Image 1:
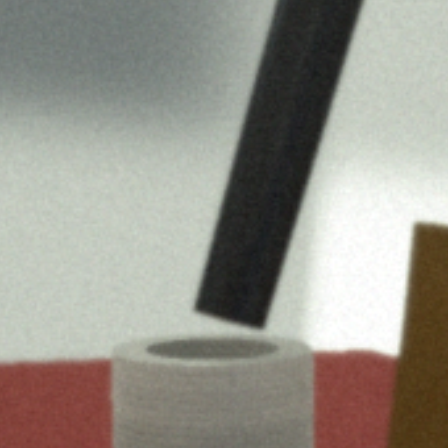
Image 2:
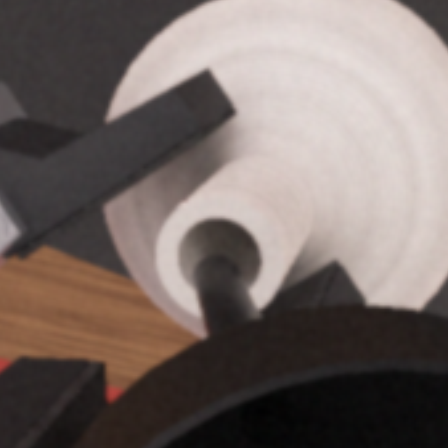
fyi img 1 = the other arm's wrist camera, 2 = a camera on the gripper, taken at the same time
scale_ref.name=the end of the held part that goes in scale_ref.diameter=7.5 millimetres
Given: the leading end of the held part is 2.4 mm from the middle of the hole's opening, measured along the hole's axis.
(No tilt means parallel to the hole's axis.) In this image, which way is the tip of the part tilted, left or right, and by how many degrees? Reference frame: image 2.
Left, 18.5 degrees

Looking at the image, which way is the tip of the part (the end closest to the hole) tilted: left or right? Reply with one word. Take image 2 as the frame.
left

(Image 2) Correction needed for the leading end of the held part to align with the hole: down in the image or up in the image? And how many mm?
up, 1.7 mm

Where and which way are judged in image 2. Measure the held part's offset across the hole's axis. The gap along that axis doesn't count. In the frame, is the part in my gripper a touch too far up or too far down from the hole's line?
down

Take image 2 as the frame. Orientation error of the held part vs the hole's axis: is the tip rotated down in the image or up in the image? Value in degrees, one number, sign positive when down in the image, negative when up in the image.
-6.1

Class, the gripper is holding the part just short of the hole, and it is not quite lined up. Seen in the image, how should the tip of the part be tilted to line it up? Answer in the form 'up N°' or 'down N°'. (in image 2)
down 6.1°
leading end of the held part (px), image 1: (228,321)
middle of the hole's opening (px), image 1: (212,348)
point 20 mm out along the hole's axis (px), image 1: (210,102)
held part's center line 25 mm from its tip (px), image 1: (311,31)
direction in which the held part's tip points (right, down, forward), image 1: [-0.27, 0.96, -0.13]
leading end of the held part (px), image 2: (216,277)
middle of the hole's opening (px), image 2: (219,259)
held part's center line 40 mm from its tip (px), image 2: (270,419)
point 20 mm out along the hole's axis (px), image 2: (184,302)
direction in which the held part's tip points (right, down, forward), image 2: [-0.30, -0.22, 0.93]
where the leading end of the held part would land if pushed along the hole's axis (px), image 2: (219,272)
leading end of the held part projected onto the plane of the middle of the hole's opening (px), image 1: (228,350)
